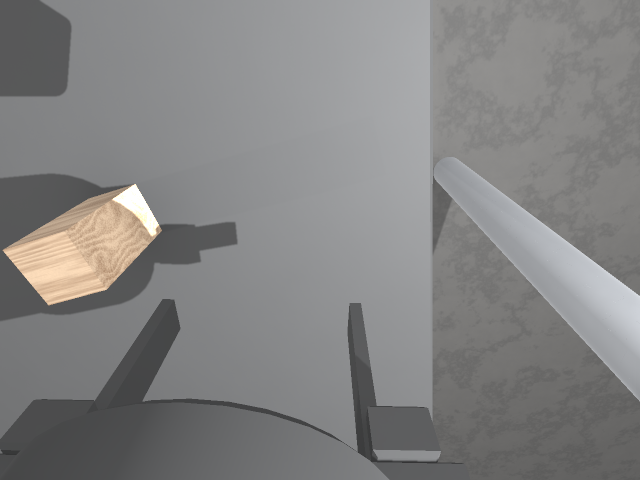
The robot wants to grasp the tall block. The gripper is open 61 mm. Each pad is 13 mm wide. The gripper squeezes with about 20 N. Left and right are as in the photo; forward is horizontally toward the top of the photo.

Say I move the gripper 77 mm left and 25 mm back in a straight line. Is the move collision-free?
Yes
